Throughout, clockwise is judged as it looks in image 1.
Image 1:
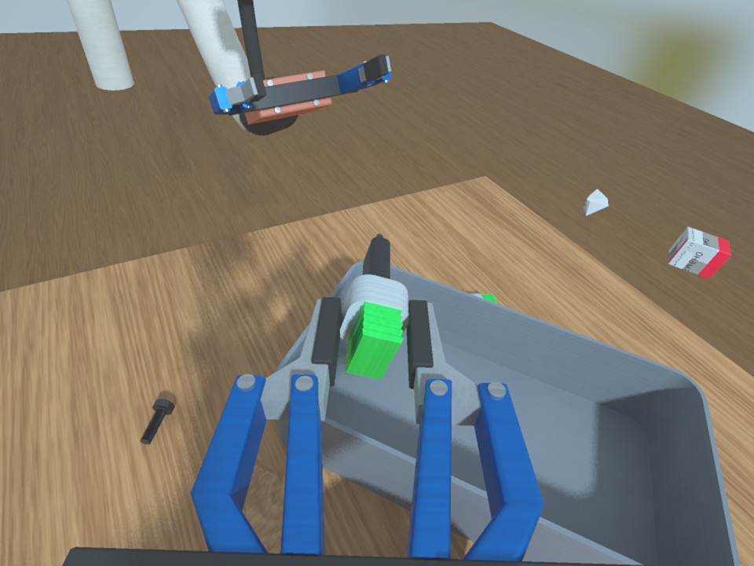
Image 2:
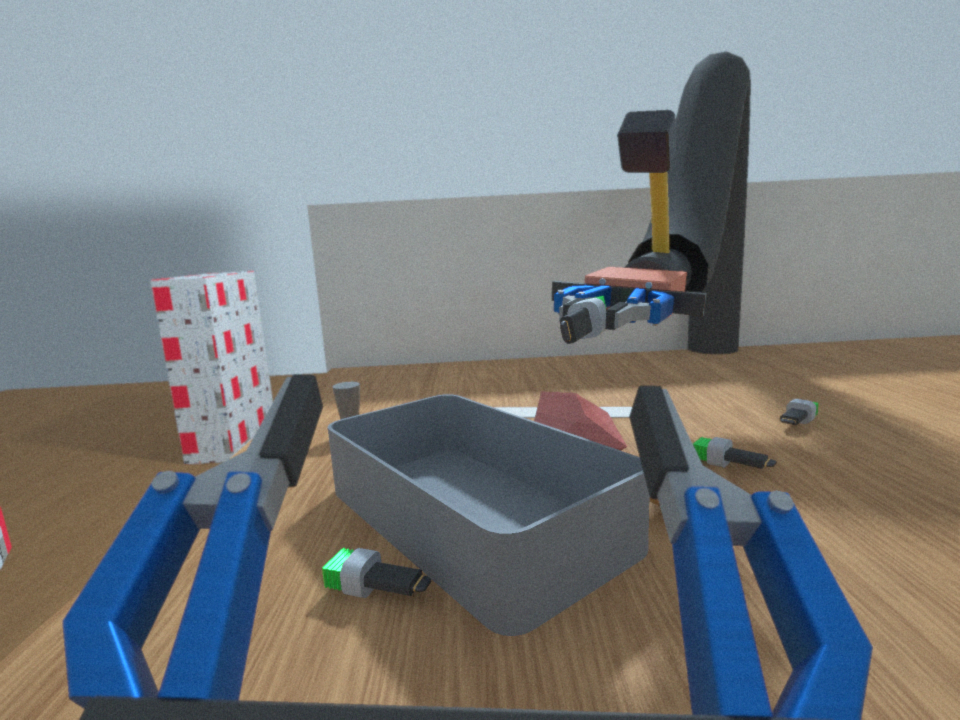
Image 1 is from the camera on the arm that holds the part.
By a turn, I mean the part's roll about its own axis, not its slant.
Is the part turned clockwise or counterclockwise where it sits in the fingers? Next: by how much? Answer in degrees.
16 deg clockwise
